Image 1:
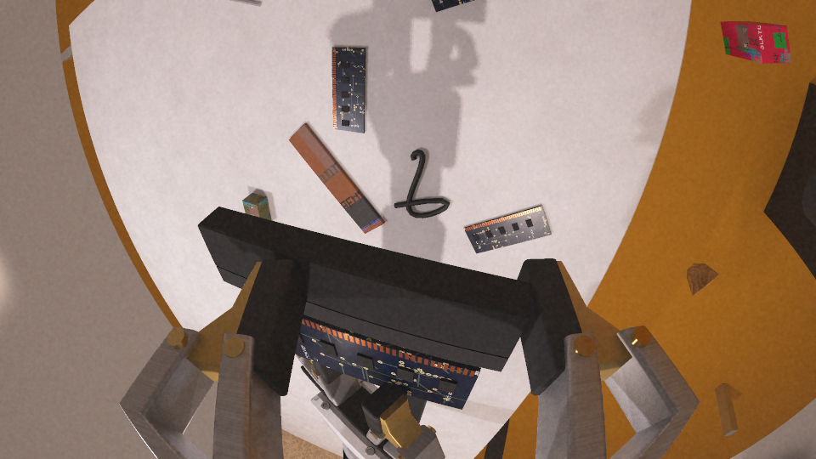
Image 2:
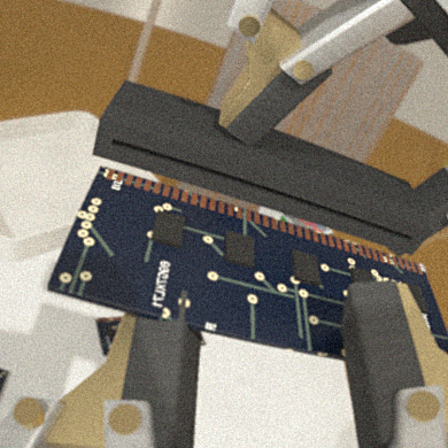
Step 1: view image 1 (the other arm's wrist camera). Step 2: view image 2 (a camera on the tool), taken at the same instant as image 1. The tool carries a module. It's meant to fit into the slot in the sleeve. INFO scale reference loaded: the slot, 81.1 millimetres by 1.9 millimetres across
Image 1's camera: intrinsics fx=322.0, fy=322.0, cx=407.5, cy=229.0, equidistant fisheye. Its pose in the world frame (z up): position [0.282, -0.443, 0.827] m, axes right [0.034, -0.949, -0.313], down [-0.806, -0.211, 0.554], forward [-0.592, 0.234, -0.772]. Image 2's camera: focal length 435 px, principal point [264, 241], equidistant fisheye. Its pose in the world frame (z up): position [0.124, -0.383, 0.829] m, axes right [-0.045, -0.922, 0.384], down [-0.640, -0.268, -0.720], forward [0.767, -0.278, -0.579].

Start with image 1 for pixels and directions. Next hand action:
It's lined up and straight, so push it straight in.

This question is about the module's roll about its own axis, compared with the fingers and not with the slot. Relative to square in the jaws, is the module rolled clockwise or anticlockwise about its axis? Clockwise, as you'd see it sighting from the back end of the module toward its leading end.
clockwise
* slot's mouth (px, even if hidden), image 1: [346, 313]
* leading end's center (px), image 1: [350, 332]
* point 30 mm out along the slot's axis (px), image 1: [357, 362]
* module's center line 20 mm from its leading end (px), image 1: [357, 362]
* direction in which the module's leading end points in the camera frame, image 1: [0.02, -0.78, -0.63]
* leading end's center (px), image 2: [279, 221]
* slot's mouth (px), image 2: [277, 193]
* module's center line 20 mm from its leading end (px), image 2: [284, 289]
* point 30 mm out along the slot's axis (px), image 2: [284, 288]
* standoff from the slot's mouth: 10.4 mm
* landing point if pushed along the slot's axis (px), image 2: [276, 193]
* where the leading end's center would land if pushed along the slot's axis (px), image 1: [346, 312]
